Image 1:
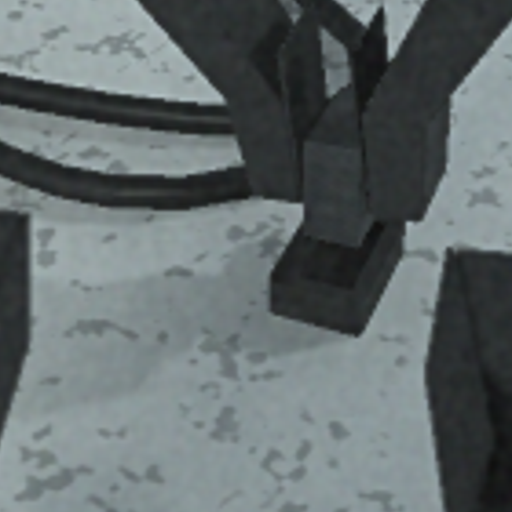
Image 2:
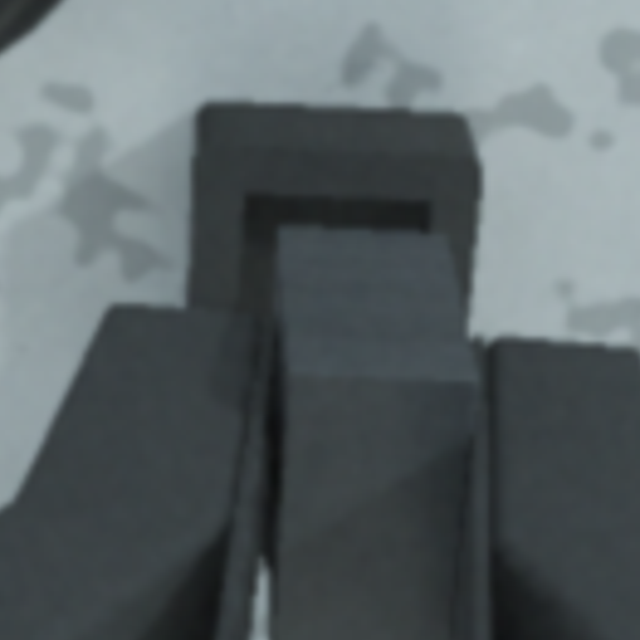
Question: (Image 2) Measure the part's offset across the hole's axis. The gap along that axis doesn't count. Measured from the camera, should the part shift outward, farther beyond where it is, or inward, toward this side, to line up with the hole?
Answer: Outward

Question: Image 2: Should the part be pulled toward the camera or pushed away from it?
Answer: pushed

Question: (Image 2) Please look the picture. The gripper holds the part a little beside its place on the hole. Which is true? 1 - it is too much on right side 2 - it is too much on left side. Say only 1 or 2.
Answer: 1

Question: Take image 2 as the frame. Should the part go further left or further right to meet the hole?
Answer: left

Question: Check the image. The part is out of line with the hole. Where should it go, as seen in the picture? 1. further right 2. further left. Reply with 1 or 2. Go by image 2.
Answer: 2

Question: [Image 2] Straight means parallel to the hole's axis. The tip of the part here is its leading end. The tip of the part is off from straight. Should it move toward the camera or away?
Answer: toward

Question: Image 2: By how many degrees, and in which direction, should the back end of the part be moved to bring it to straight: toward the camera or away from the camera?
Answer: 2°, away from the camera
